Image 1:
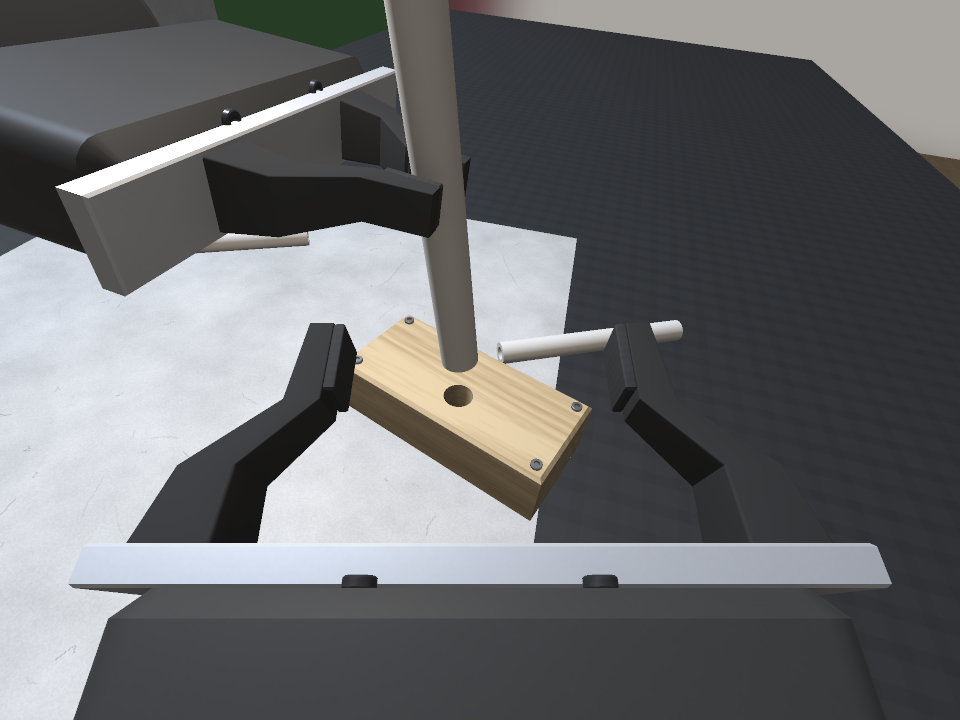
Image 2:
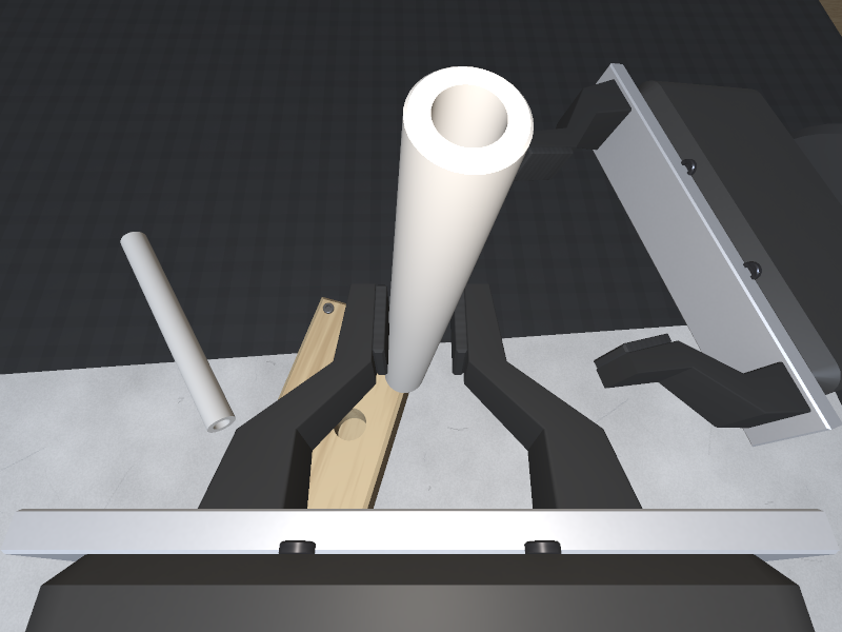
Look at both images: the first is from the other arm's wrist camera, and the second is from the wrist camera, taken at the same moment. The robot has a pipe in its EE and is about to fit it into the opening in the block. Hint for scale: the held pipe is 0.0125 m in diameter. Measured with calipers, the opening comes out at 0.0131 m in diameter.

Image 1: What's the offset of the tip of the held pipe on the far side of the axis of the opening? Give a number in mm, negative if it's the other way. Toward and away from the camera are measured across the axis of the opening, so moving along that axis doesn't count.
-22.1
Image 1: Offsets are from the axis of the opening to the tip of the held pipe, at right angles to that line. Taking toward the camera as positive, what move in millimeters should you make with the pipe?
-22.1 mm
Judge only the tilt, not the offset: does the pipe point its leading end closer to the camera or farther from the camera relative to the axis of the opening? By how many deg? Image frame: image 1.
Farther, 1°
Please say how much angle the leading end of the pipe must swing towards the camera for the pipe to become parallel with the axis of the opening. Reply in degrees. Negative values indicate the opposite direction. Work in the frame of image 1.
1
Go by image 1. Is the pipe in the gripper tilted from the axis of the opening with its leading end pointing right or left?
Right
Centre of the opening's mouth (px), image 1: (458, 395)
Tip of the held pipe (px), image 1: (459, 359)
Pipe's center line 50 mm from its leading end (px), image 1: (443, 226)
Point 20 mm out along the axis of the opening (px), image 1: (460, 363)
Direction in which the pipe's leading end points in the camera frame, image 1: [0.06, 0.71, 0.70]
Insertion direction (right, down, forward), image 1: [-0.08, 0.72, 0.69]
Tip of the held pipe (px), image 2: (404, 373)
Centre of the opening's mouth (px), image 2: (349, 423)
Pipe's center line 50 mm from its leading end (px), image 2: (416, 325)
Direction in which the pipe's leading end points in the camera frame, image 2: [-0.08, 0.31, 0.95]
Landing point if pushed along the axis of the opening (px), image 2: (404, 409)
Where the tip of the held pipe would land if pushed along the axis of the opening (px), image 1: (454, 436)
